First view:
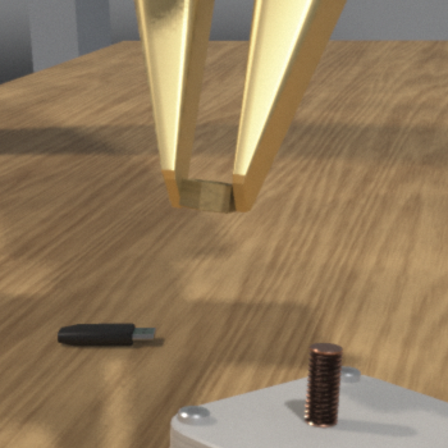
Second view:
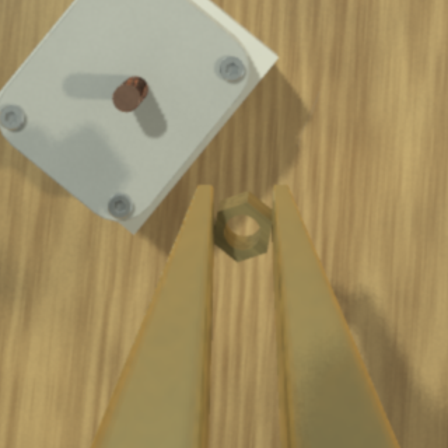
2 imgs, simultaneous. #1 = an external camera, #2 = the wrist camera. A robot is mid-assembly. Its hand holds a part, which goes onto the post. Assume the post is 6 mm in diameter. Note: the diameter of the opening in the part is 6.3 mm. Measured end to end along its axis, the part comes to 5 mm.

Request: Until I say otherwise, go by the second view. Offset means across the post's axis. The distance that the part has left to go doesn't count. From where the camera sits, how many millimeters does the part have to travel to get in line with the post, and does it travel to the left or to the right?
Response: 24.4 mm, to the left
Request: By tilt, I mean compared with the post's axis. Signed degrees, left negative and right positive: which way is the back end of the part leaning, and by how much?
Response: -4°
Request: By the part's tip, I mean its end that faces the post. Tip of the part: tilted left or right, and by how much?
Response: Right by 4°
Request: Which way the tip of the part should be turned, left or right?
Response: It should be turned to the left.
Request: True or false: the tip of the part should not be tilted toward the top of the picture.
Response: True
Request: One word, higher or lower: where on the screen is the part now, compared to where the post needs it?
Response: lower
